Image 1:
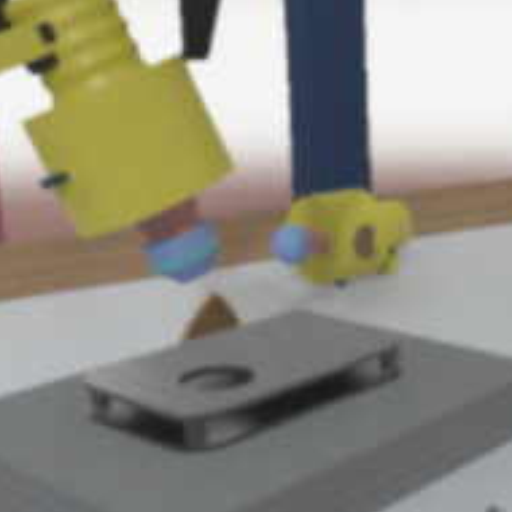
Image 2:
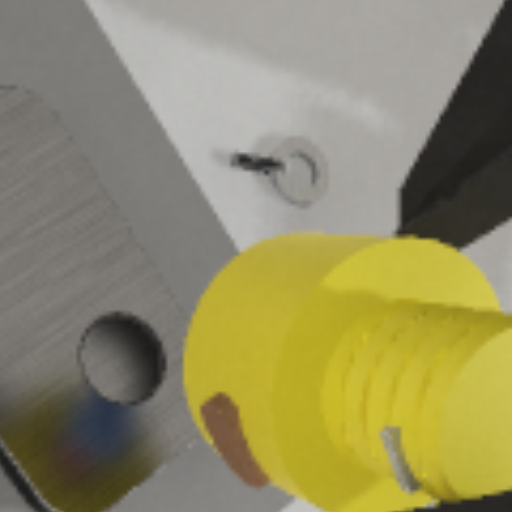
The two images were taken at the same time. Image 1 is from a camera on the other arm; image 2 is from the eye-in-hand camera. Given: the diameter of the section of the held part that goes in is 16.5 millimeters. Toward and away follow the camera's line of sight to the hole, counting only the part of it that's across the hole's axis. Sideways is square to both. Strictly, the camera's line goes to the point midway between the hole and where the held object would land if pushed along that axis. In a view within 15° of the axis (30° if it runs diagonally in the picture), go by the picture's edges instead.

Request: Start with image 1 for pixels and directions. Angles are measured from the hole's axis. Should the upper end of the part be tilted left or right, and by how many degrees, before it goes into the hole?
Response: Right, 21 degrees
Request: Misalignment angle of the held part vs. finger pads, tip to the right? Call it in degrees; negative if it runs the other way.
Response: 21
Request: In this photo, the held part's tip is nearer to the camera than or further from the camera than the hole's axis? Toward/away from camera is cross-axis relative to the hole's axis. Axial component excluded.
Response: nearer
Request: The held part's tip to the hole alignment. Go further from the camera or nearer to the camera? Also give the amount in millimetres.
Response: further, 10.0 mm
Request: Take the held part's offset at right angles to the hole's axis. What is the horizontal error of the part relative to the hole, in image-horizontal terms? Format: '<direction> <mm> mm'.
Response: left 3.1 mm
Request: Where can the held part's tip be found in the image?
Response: (196, 275)
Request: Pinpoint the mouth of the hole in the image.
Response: (217, 377)
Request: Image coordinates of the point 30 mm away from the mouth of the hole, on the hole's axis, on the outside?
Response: (208, 263)
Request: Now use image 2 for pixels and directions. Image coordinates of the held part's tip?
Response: (235, 343)
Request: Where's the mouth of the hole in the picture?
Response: (123, 359)
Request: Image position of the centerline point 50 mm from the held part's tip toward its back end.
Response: (404, 389)
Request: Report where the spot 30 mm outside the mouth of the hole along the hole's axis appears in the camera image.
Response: (188, 318)
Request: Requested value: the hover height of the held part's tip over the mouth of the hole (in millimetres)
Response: 29.3 mm
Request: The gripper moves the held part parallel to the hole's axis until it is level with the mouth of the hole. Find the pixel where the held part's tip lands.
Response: (166, 378)
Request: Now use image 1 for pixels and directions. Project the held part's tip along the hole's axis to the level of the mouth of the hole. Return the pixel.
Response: (205, 391)
